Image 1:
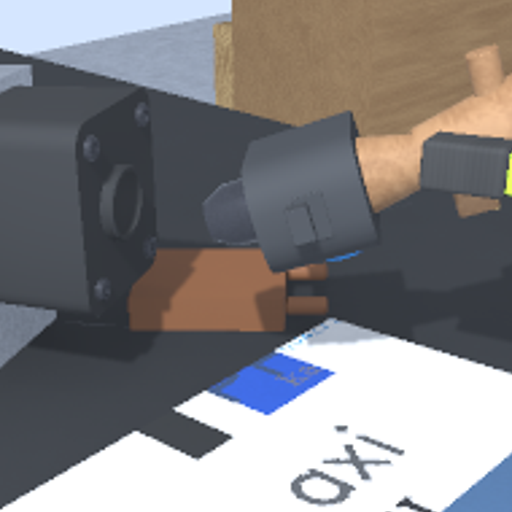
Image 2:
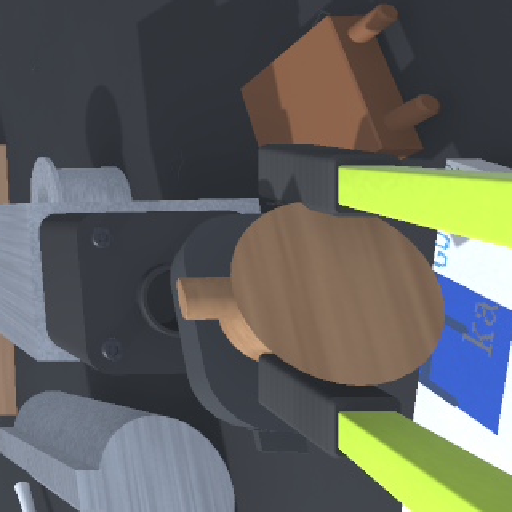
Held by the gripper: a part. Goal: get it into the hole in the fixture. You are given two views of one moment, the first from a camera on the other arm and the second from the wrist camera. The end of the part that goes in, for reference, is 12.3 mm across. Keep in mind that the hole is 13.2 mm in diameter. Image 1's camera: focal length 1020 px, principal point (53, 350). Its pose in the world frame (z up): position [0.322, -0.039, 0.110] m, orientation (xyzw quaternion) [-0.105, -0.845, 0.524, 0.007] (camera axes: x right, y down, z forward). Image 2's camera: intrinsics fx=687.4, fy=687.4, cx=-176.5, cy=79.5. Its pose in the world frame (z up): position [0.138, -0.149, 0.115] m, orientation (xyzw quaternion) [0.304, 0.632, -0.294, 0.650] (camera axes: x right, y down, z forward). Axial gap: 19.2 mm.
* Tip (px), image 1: (210, 221)
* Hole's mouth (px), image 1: (128, 203)
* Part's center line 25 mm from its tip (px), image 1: (338, 183)
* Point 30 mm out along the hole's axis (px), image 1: (270, 214)
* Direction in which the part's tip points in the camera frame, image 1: [-0.90, 0.23, 0.38]
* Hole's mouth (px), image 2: (176, 300)
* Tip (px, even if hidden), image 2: (231, 332)
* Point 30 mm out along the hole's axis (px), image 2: (257, 320)
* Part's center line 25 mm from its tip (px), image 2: (262, 319)
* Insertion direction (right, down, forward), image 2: [0.02, 0.19, 0.98]
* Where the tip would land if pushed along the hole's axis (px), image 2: (183, 318)
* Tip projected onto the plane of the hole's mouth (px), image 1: (120, 213)
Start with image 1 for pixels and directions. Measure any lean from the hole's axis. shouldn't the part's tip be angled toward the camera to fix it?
no
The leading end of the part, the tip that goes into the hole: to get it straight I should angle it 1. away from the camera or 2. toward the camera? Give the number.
1
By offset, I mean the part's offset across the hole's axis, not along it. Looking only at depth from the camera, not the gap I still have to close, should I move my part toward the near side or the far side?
Toward the far side.
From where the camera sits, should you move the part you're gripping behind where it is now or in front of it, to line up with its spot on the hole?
Behind
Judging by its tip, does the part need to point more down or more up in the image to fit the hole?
up
